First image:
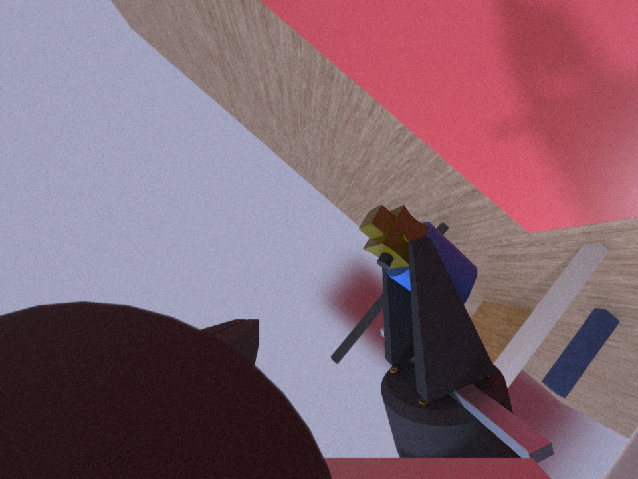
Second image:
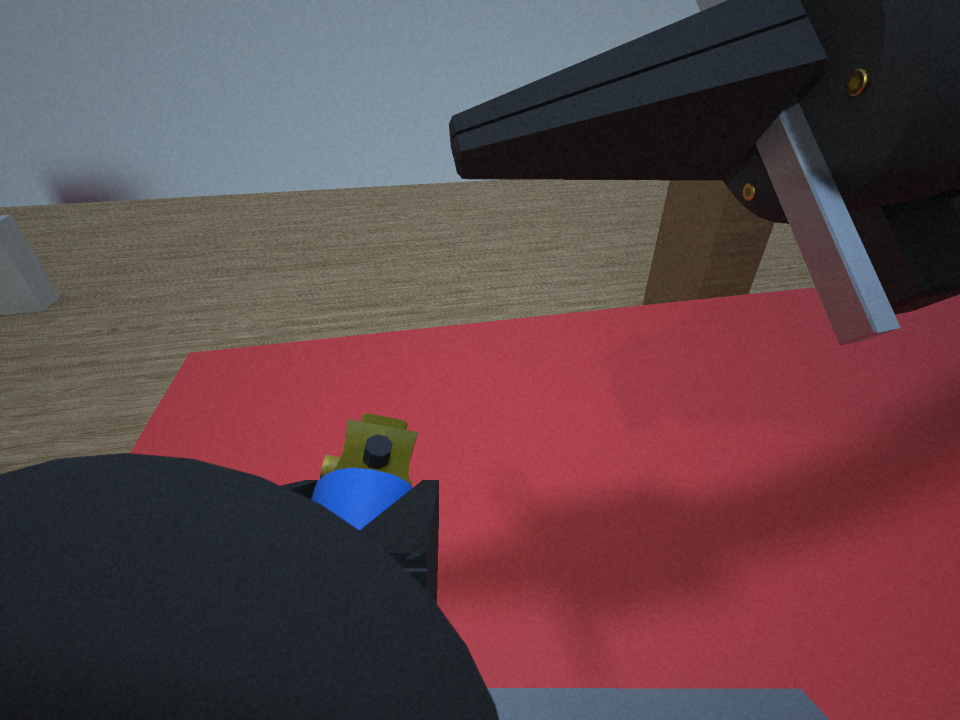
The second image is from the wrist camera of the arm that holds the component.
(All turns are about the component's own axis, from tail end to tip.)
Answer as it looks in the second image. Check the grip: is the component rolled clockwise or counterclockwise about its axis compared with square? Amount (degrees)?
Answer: clockwise, 16.0°
